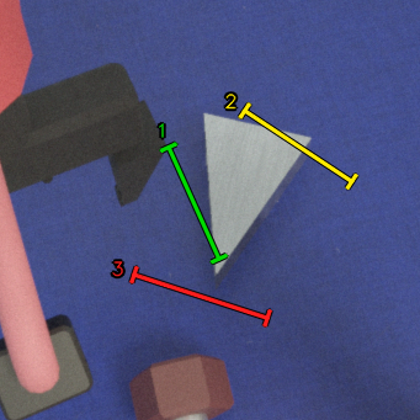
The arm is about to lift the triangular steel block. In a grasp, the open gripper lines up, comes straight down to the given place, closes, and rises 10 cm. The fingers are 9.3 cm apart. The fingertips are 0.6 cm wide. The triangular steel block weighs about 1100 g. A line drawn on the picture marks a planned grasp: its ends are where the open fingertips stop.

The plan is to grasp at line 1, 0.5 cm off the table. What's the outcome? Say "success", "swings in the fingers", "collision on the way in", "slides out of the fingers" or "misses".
collision on the way in
